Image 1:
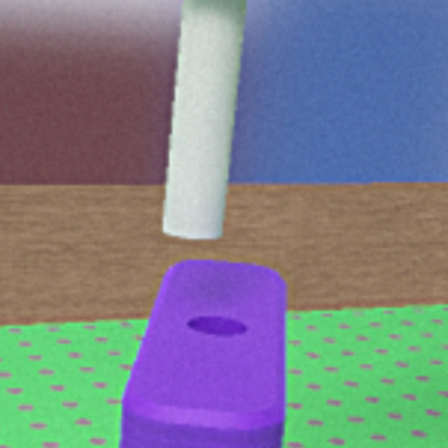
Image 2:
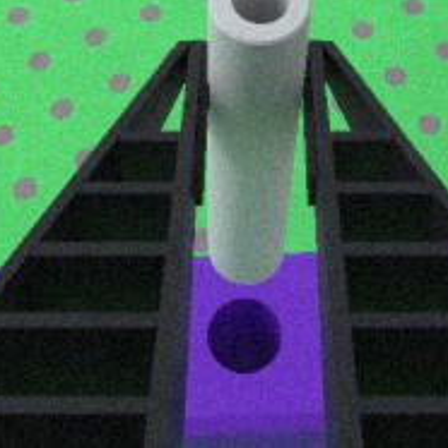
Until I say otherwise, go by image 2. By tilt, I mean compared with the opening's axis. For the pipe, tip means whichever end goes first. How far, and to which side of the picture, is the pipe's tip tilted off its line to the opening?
2° to the left

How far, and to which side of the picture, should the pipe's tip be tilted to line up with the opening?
2° to the right

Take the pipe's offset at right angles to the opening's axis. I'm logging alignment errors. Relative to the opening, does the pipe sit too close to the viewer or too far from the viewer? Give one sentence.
It sits too far from the viewer.

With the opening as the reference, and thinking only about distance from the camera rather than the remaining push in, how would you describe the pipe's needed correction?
Closer to the camera

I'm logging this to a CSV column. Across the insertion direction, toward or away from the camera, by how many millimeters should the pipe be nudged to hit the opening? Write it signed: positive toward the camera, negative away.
6
